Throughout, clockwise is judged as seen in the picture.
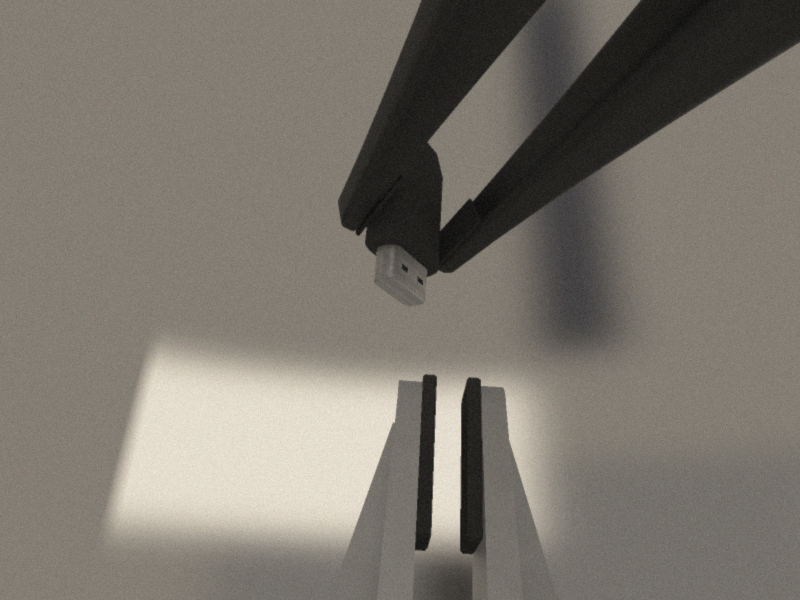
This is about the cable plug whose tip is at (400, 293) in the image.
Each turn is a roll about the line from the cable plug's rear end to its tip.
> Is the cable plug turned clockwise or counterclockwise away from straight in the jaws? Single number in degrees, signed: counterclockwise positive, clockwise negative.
-22

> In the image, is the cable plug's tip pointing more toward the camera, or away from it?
Toward

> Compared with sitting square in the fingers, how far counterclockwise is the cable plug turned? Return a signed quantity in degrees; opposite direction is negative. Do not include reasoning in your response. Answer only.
-22
